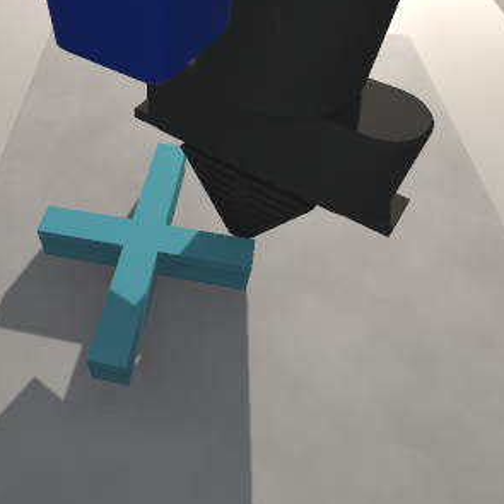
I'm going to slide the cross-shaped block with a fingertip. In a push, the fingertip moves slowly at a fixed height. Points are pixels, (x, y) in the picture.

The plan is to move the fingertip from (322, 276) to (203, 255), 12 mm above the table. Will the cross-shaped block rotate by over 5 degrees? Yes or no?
No
